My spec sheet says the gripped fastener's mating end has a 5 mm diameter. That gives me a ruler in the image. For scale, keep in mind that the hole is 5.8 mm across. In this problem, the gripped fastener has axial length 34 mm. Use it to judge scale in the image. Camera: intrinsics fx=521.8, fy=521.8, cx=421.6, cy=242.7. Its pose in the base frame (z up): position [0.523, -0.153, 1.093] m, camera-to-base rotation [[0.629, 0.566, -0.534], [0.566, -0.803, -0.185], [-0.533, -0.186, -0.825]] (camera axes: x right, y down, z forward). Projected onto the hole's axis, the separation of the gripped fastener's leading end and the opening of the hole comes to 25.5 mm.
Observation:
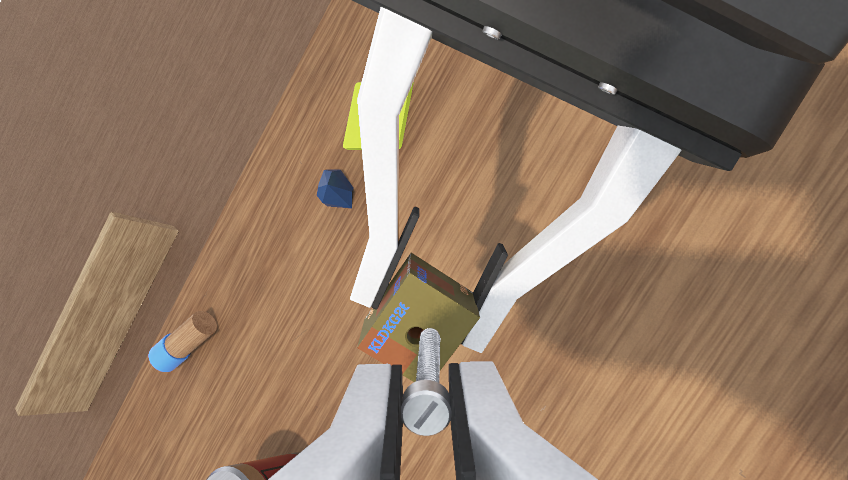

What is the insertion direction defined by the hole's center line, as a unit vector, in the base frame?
[-0.67, 0.03, -0.75]
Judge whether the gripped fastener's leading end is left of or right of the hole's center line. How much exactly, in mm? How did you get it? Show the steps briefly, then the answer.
Leading end at (430, 336), hole at (416, 336)
Gap along the axis ≈ 25.5 mm
Pushed straight in, it lands at (428, 299)
Its miss has a component of 12.6 px right
Scale that way ≈ 3.38 px/mm
Offset = 12.6 / 3.38 = 3.7 mm
=> 3.7 mm right
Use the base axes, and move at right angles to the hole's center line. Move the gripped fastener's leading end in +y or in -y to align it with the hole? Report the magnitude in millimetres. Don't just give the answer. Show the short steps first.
Move right ≈ -3.7 mm, along [0.62, 0.58, -0.53]
Move away from the camera ≈ 11.8 mm, along [0.42, -0.82, -0.40]
y: -3.7 × 0.58 + 11.8 × -0.82 = -11.8 mm
=> 11.8 mm -y
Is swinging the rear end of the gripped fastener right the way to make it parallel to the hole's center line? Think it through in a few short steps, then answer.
Leading end at (430, 336)
30 mm back along its center line: (426, 403)
If it were straight, that would be at (433, 404)
The difference has a component of 7.1 px left
At about 5.25 px/mm, that's 7.1 / 5.25 = 1.4 mm
Its rear end leans asin(1.4 / 30) = 3° that way, so its leading end points right
=> yes
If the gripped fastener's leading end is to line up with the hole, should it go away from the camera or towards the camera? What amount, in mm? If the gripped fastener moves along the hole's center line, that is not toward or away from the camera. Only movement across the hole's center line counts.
11.8 mm away
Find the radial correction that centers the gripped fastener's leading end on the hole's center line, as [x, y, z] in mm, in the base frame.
[2.6, -11.8, -2.7]
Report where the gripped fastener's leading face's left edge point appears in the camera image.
(420, 336)
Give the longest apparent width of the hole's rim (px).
19
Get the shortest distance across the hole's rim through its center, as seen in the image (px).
18
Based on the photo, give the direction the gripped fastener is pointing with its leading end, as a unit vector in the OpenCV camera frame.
[0.04, -0.25, 0.97]
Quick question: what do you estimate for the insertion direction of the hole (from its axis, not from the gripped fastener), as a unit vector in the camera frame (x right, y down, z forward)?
[-0.01, -0.26, 0.97]
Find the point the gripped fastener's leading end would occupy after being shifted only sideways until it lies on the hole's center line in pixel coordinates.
(416, 380)
